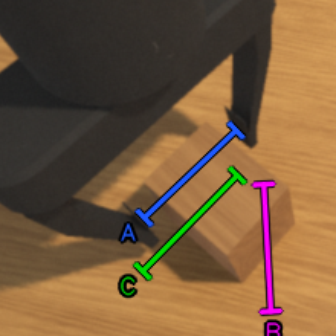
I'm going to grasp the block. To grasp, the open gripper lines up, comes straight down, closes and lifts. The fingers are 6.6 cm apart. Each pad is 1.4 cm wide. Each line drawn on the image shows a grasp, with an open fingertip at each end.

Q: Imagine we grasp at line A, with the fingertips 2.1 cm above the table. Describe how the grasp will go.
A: It's held firmly, and lifts cleanly.
